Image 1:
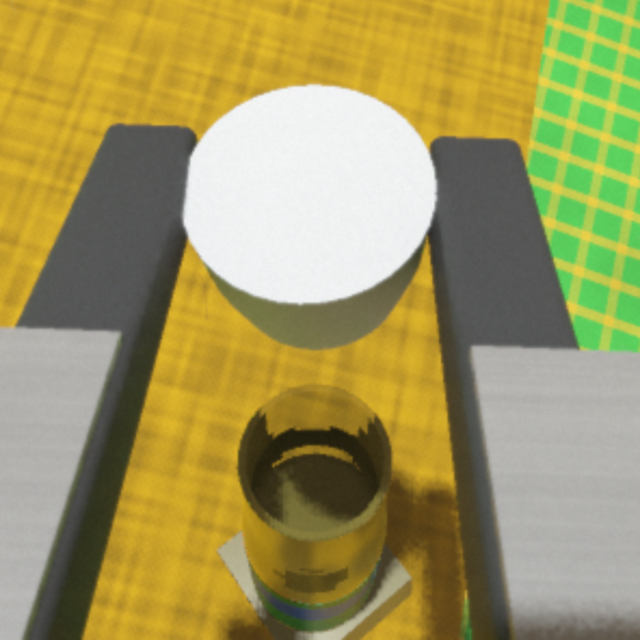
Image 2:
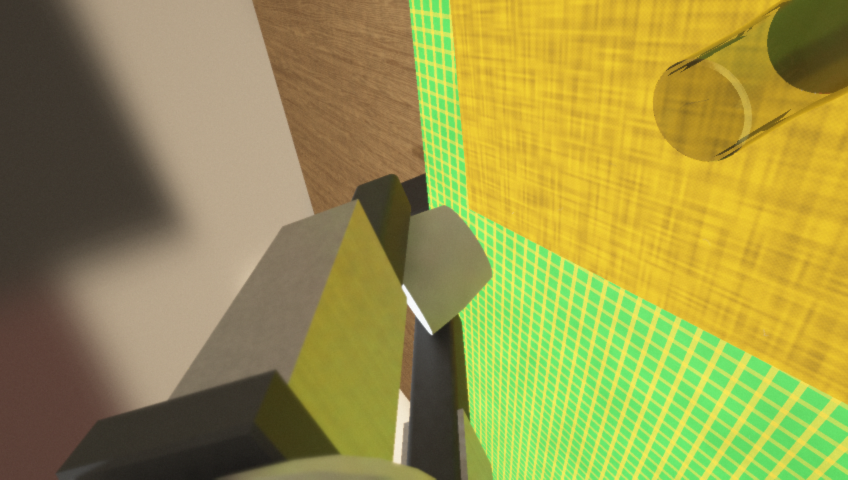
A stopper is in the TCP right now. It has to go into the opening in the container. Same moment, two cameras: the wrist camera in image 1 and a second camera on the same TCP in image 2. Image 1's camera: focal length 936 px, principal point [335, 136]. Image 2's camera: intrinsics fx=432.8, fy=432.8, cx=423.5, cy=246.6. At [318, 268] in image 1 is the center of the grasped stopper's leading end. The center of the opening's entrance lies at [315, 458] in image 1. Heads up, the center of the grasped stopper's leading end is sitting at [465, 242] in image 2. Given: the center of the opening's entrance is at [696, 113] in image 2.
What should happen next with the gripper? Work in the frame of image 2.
Tilt the stopper's rear end 4 degrees up in the image, pivoting on its leading end. Shift the stopper 0.6 mm down in the image and 0.9 mm towards the camera. Then push it straight in.
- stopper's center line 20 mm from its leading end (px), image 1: [309, 198]
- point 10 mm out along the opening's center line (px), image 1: [315, 444]
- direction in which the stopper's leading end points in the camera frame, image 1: [0.05, 0.57, 0.82]
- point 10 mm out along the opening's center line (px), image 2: [673, 126]
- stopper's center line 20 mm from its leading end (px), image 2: [408, 280]
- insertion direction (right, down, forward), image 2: [0.86, -0.48, 0.17]
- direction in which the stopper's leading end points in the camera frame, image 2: [0.83, -0.54, 0.16]
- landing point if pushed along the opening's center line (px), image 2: [693, 112]
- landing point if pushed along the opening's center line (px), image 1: [315, 453]
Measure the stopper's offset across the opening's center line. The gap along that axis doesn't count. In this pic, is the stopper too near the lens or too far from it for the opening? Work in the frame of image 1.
Too far
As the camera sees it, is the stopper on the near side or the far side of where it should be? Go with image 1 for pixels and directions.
the far side
